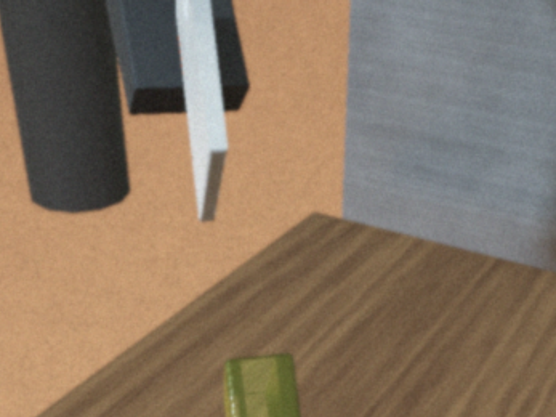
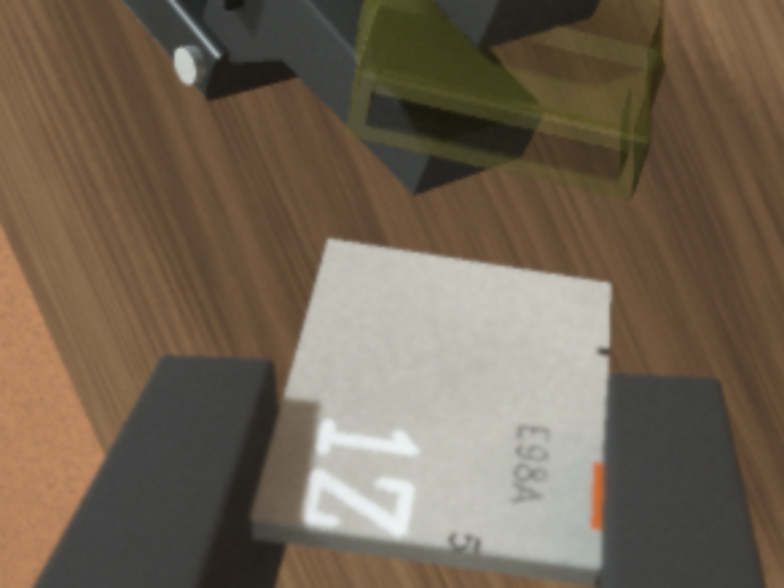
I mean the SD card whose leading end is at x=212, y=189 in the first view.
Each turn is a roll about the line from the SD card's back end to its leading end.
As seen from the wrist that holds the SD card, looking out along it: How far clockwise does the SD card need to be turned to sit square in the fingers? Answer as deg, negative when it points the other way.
-7.8
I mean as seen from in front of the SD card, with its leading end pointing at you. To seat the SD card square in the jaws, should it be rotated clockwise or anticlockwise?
clockwise
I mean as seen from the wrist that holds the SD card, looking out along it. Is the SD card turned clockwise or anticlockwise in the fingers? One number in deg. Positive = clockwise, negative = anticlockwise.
7.8
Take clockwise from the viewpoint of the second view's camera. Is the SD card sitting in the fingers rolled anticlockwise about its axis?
no
